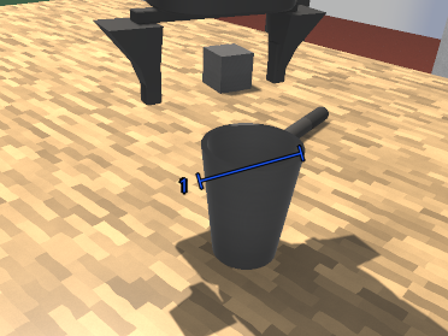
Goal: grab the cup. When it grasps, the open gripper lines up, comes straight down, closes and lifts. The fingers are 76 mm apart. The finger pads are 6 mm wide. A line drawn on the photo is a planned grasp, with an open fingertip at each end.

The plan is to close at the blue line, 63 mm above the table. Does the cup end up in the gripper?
Yes.
